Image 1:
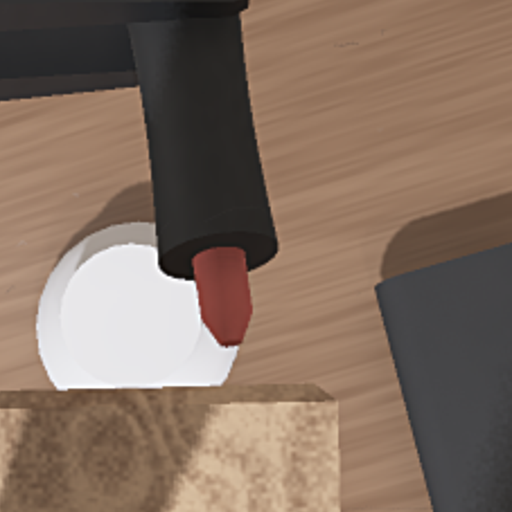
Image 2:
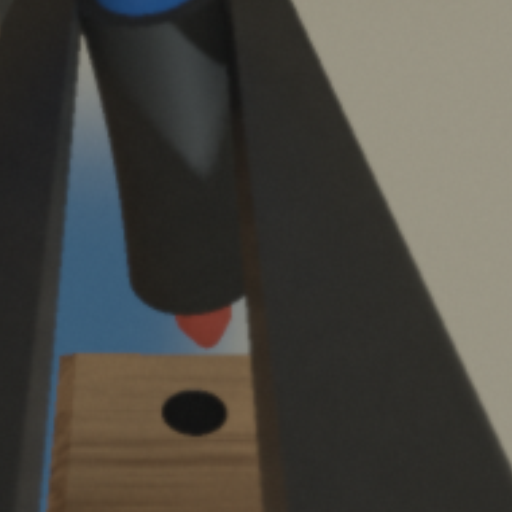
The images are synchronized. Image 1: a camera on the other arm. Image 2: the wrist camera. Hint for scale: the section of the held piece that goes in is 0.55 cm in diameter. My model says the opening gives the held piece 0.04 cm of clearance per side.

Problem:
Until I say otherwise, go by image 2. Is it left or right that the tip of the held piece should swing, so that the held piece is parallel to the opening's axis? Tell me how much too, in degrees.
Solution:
Left, 9°
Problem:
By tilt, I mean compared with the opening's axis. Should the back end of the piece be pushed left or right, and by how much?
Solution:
Right, 9°
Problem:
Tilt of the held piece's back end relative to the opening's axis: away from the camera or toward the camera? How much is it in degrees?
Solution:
Toward, 7°
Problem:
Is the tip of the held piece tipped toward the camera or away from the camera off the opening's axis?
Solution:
Away
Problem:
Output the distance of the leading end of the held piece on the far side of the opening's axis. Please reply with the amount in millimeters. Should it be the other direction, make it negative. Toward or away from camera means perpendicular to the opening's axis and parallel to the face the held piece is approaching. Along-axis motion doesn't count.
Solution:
2.5
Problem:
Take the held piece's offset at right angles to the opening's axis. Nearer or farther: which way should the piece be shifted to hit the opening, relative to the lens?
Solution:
Nearer
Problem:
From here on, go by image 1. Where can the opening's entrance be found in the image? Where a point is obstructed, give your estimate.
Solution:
(208, 410)
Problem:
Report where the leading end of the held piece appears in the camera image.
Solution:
(231, 343)
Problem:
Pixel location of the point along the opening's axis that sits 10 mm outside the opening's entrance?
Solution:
(206, 315)
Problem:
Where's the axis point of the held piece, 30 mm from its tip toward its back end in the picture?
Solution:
(192, 74)
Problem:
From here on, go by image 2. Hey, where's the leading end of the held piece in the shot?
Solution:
(207, 339)
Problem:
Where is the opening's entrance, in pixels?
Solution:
(194, 412)
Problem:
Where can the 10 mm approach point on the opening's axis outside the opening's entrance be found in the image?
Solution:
(197, 328)
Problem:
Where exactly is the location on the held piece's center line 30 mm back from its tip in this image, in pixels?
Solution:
(165, 90)
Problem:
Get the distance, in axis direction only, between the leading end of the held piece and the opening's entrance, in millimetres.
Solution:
6.8 mm
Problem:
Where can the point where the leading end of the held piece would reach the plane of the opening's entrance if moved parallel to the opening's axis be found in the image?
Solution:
(205, 395)
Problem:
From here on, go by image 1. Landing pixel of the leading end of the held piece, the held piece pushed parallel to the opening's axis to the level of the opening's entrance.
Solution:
(232, 409)
